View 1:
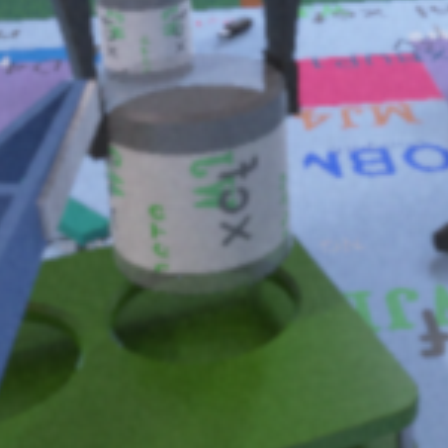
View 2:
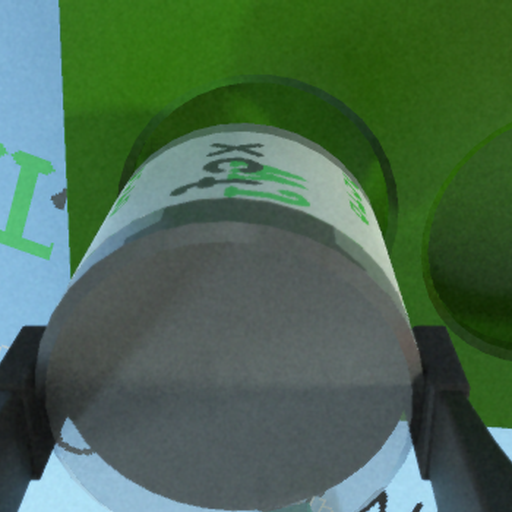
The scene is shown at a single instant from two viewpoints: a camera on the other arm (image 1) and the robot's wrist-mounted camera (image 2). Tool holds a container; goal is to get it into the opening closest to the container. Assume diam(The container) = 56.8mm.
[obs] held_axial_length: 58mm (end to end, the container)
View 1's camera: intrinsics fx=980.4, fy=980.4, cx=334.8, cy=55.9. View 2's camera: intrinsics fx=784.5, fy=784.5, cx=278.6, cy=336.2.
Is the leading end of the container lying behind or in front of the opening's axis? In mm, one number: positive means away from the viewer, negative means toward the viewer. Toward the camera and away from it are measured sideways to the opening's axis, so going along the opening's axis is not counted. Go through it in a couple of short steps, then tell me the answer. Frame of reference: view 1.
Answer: View 1: leading end at (204, 250), opening at (203, 302)
View 2: leading end at (244, 257), opening at (257, 219)
Let g be the gap along the axis, d the offset away from view 1's camera, and s the offset to the right in view 1
s ≈ 1.6 mm
In view 1 it looks 16.5 mm out along the axis: 0.84 g + 0.54 d = 16.5
In view 2 it looks 8.0 mm out along the axis: 0.34 g + 0.91 d - 0.24 s = 8.0
Solving: g = 18.1 mm, d = 2.5 mm
So: 2.5
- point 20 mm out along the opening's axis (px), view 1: (199, 248)
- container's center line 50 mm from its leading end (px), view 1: (193, 107)
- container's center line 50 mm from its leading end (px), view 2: (232, 381)
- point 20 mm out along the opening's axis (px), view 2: (255, 252)
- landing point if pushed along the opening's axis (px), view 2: (247, 227)
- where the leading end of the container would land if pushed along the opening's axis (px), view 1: (208, 298)

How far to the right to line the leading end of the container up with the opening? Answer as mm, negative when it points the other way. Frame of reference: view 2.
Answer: 2.1

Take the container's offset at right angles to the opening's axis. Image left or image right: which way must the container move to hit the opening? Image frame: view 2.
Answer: Image right

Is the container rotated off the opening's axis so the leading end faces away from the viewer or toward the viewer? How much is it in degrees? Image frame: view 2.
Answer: 0°
